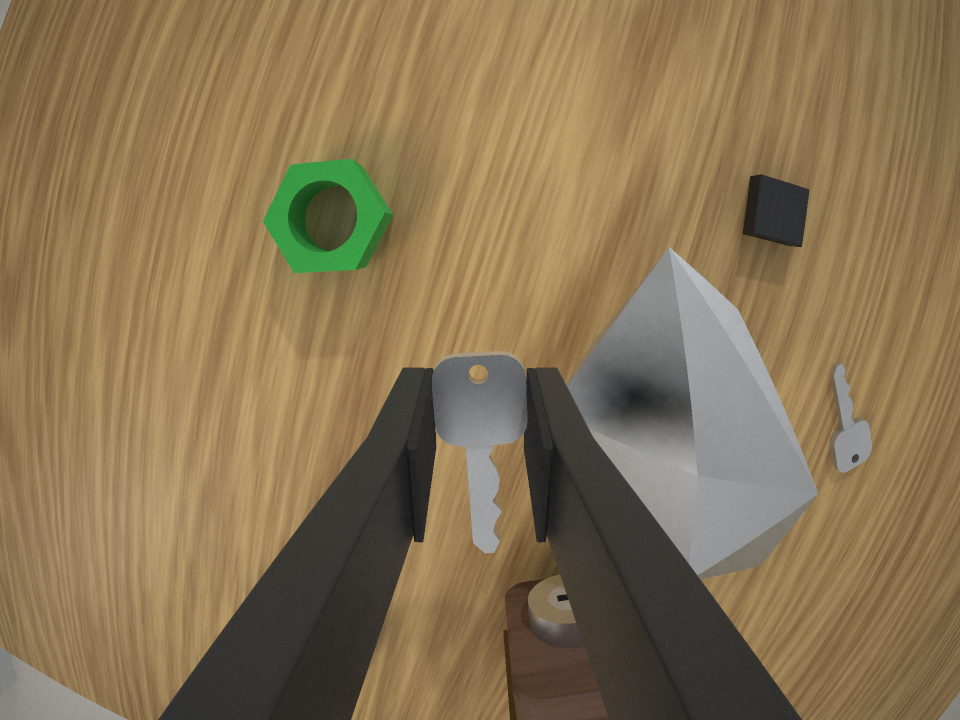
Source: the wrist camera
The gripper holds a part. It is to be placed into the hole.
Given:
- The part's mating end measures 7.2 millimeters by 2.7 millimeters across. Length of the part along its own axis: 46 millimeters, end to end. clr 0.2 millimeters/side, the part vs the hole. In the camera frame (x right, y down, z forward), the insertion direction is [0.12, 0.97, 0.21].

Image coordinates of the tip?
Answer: (489, 550)

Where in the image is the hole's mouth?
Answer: (569, 596)

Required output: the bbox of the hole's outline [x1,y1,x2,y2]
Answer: [556, 592, 582, 601]

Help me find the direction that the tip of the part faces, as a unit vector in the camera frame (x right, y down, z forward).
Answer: [0.06, 0.97, 0.22]

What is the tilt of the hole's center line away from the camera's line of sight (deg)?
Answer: 52 deg

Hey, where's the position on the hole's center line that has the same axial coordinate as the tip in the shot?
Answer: (562, 488)

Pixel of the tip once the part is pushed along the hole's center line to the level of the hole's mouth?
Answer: (505, 666)

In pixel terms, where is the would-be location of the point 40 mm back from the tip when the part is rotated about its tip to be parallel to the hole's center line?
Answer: (467, 384)

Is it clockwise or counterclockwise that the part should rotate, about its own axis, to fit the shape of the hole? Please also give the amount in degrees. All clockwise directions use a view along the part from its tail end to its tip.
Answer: counterclockwise, 1 deg

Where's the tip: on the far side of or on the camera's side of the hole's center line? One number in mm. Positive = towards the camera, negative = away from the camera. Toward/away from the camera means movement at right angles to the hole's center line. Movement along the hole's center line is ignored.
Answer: 28

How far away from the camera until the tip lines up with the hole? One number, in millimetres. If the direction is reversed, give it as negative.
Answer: 28

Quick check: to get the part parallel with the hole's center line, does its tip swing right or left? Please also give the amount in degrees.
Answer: right, 4 deg

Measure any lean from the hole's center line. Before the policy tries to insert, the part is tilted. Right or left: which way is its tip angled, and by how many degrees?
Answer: Left, 4 degrees
